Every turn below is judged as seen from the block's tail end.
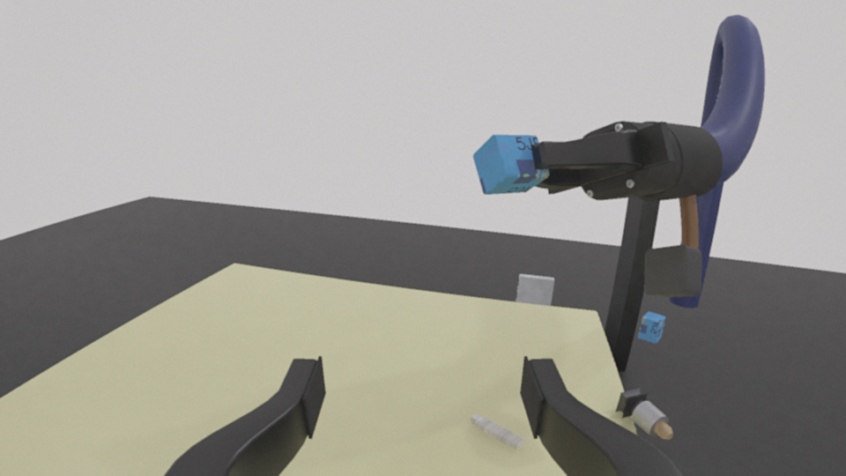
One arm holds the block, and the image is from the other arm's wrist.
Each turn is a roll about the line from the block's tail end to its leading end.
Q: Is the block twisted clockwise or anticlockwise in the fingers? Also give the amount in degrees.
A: 12 deg clockwise
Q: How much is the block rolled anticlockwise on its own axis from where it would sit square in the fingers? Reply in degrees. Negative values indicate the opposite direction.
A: -12
